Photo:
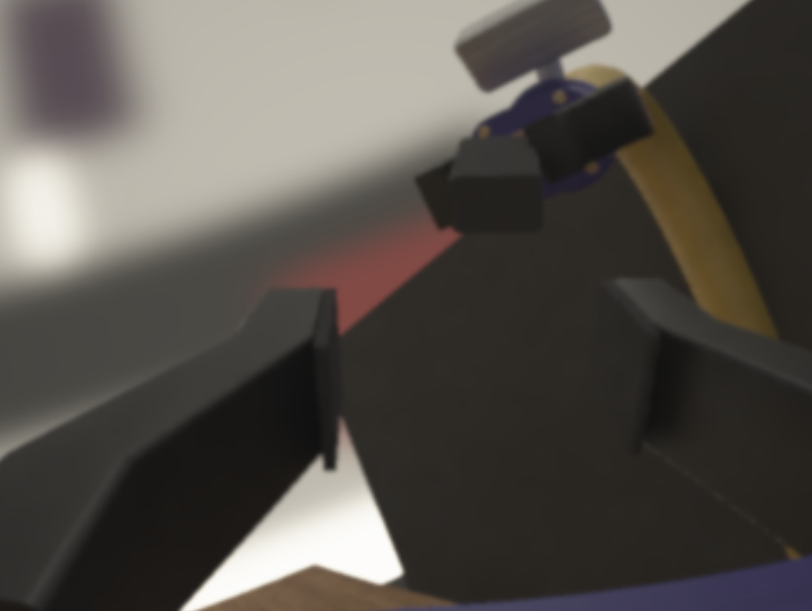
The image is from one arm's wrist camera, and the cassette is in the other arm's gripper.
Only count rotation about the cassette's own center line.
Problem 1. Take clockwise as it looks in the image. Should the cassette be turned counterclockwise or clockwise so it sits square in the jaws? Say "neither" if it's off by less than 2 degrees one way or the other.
Counterclockwise
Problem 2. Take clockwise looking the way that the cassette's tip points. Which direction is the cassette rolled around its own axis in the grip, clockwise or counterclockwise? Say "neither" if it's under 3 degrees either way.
Counterclockwise
